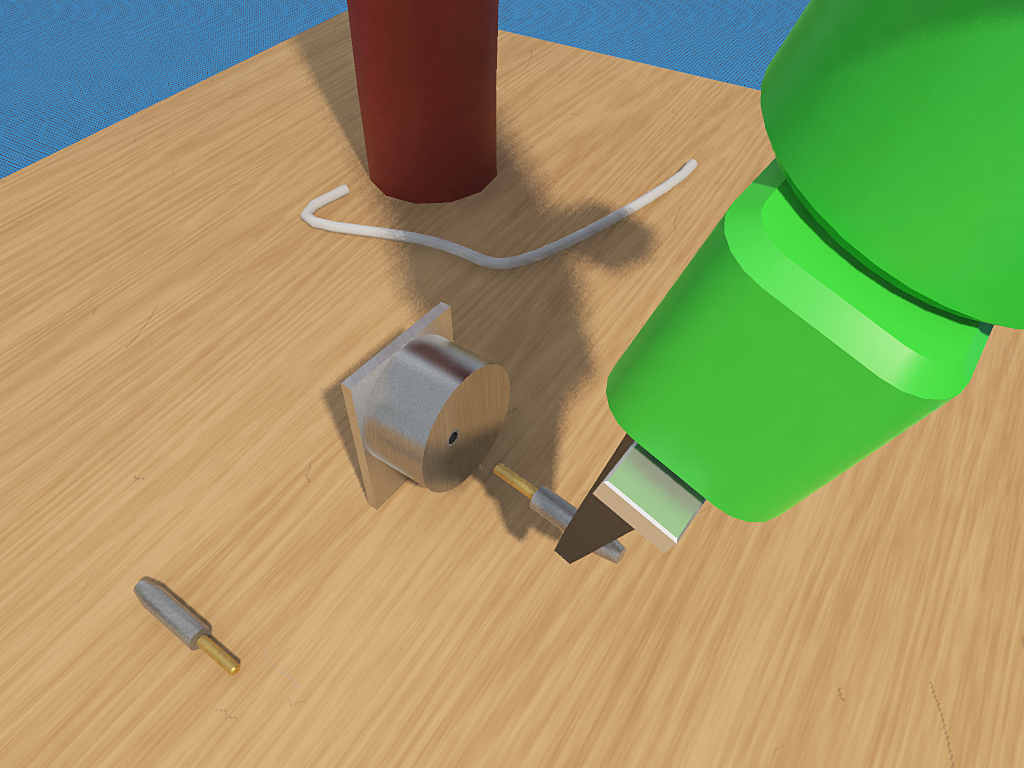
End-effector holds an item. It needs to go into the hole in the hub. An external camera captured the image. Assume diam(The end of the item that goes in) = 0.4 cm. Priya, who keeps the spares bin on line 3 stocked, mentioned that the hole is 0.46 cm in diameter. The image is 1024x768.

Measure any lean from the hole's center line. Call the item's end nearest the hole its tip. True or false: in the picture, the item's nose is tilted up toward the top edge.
True
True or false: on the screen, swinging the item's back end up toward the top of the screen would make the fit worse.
False
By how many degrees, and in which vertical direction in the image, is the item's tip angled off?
5° up
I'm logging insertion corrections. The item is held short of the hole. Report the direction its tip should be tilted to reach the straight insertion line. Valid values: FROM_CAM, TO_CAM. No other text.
TO_CAM
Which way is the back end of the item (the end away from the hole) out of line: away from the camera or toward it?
Toward it
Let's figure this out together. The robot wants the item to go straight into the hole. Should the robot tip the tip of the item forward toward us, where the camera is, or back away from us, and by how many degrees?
Forward toward us, 3 degrees.
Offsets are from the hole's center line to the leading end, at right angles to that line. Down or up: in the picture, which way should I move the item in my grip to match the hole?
up
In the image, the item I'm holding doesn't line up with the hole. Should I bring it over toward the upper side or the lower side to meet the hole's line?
upper
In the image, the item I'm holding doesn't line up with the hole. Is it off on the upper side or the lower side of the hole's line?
lower
